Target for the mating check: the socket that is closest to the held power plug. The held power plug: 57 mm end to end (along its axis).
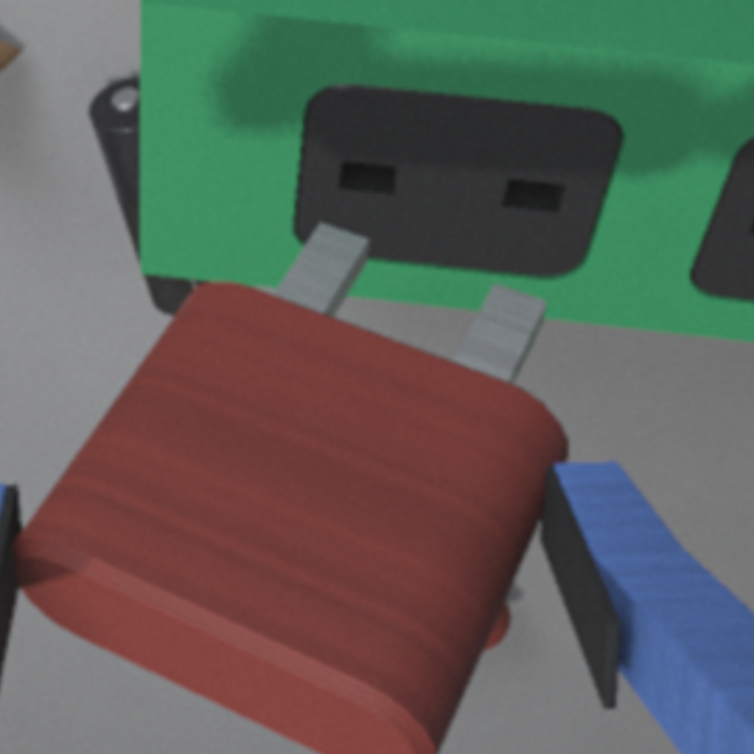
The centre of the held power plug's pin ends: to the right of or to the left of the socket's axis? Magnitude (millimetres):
left, 2.2 mm
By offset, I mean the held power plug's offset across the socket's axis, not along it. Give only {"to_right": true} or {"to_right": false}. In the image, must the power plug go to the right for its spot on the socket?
{"to_right": true}
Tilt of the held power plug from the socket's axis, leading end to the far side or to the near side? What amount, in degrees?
far side, 2 deg
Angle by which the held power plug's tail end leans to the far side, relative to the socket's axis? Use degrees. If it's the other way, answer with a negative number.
-2
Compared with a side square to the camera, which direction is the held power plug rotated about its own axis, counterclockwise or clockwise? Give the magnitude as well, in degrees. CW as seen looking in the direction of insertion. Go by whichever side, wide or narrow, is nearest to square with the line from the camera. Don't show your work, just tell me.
counterclockwise, 16 deg
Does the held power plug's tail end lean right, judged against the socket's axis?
no
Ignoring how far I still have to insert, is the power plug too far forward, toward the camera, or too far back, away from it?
It's too far forward.
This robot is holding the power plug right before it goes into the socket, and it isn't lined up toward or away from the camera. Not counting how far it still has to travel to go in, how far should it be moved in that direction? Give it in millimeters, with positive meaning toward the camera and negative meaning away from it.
-10.2 mm
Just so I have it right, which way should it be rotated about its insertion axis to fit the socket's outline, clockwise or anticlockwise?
Clockwise
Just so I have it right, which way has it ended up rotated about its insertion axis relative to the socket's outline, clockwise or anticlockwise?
Anticlockwise
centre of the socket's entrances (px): (450, 186)
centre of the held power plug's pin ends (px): (430, 269)
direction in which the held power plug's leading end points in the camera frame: [0.47, -0.63, 0.62]
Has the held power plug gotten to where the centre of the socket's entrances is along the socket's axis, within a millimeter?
no
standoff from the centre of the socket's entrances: 24.1 mm
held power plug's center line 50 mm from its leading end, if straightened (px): (420, 660)
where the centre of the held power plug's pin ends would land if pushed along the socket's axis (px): (434, 130)
